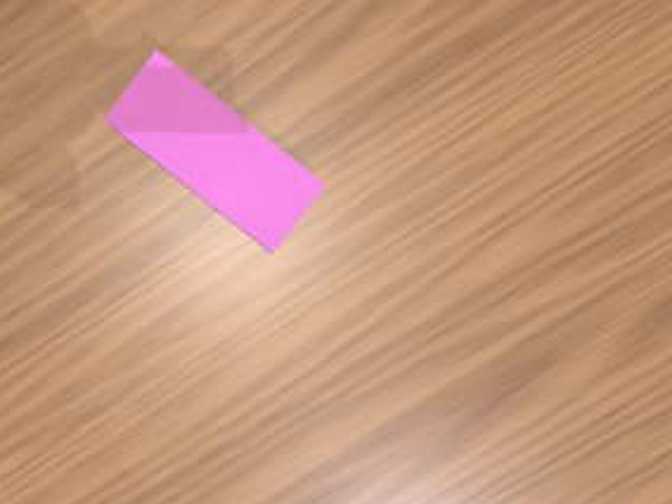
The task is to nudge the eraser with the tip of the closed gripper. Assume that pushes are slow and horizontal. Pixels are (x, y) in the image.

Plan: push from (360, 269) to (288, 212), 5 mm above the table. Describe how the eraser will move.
It slides along with almost no turn.
